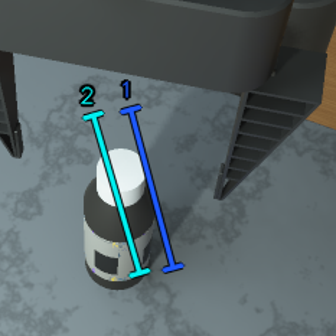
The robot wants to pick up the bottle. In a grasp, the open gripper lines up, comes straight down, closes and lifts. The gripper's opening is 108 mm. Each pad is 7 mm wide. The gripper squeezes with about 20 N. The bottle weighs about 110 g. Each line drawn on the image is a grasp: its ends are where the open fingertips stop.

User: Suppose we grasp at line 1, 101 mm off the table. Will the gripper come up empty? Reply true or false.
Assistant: true
